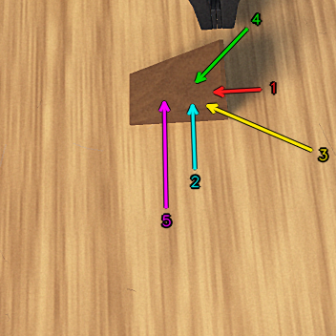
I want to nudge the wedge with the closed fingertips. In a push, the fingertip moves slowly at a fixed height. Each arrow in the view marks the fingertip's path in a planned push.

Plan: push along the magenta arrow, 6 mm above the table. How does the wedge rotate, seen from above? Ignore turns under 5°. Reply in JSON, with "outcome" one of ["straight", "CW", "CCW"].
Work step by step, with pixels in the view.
The push goes from [166, 207] to [164, 102].
In the view, it goes mostly up.
The center of mass is at [189, 88]. Projected to the push's height, it's at [191, 93].
The push's line passes left of the center of mass.
Pushing up, left of the center of mass, turns it clockwise.
Answer: {"outcome": "CW"}
